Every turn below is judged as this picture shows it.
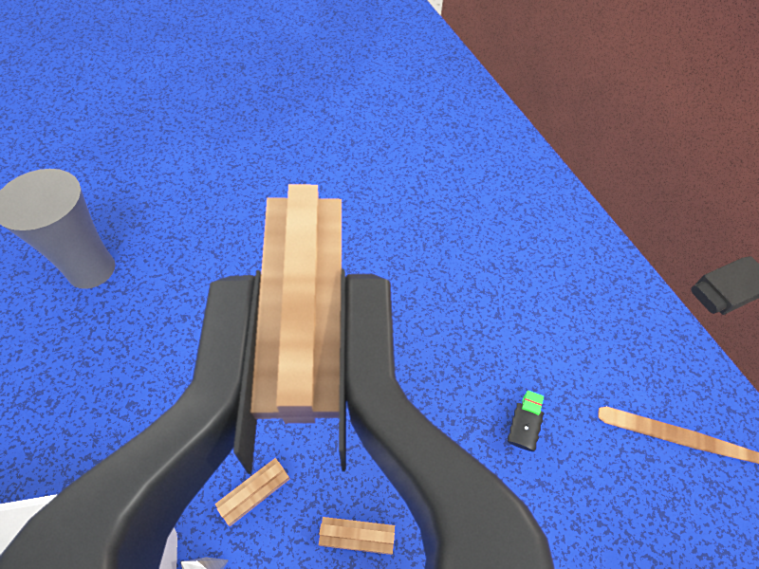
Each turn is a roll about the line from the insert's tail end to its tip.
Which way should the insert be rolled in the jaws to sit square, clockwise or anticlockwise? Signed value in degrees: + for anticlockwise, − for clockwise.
3
